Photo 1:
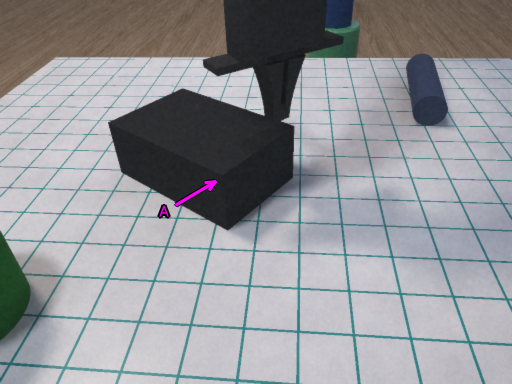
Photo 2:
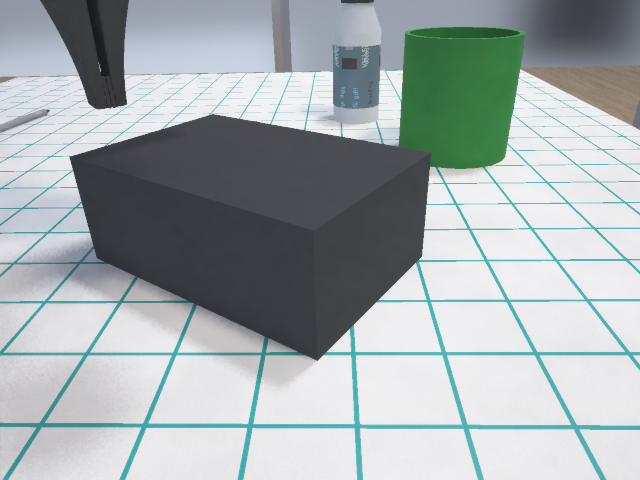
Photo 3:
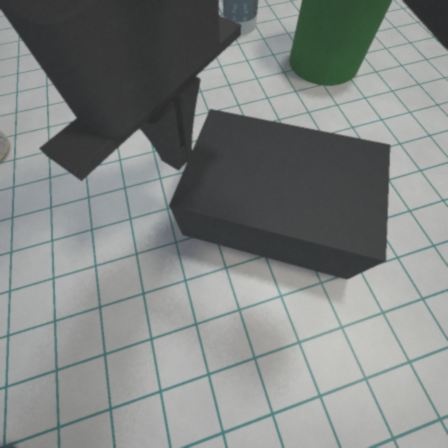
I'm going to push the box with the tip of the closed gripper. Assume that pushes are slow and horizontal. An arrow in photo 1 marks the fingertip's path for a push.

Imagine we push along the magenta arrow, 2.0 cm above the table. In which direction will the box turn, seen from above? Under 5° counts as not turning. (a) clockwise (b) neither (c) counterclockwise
c
